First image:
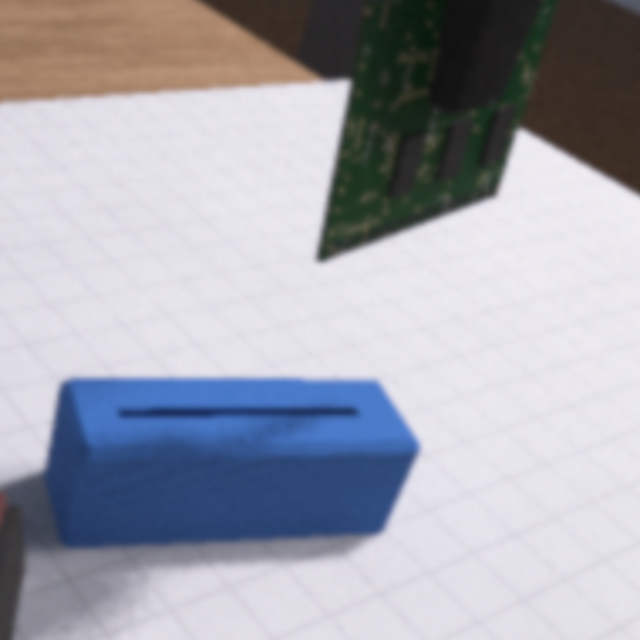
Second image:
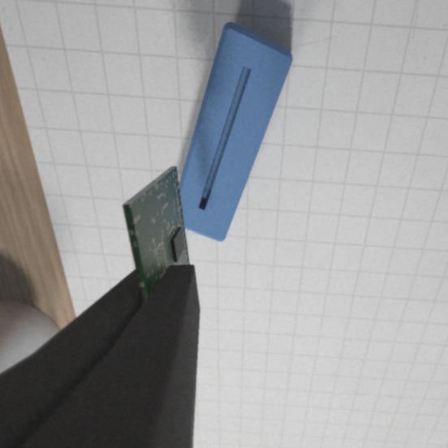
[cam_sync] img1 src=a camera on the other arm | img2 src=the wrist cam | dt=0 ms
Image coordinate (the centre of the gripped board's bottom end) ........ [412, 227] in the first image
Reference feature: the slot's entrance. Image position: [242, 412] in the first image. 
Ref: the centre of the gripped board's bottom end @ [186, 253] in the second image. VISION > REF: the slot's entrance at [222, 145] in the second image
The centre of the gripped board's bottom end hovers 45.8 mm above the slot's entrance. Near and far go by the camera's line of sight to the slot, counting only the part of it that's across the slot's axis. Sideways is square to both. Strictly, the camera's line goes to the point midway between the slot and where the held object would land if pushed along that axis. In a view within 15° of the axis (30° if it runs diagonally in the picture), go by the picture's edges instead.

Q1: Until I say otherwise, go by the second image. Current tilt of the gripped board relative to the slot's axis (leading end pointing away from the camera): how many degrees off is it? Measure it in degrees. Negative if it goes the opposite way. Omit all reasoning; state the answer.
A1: 6.3
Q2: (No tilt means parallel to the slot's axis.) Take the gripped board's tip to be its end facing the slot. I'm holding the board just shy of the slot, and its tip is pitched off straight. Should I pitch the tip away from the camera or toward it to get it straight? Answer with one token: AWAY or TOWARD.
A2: TOWARD
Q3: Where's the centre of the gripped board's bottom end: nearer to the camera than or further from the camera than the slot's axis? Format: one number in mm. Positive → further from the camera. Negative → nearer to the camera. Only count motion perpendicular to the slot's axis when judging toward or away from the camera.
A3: 25.2
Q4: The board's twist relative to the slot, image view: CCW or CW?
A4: CCW
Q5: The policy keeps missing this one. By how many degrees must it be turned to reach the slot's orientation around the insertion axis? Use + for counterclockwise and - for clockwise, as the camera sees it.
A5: -24.3°
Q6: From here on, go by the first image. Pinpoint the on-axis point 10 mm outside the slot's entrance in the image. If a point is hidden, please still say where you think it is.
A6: [253, 375]
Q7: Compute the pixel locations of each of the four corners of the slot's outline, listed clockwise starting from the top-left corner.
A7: [116, 408], [355, 406], [360, 415], [119, 417]
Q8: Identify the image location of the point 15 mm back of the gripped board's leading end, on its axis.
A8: [429, 158]
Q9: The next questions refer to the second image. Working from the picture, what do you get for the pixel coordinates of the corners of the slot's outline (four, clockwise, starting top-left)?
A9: [243, 65], [251, 69], [204, 210], [198, 207]
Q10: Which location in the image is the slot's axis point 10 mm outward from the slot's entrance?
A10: [218, 150]
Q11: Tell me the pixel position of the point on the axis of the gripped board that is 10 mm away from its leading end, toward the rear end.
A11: [181, 264]
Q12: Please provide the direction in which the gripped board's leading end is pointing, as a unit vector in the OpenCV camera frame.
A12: [-0.03, -0.47, 0.88]
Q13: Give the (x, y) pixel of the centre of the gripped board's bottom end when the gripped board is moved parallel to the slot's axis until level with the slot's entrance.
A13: [208, 206]
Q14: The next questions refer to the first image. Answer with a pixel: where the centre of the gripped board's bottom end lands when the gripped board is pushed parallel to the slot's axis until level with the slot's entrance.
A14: [344, 404]
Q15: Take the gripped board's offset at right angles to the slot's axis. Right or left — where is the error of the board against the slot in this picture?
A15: Right
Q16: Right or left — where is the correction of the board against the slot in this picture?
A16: Left
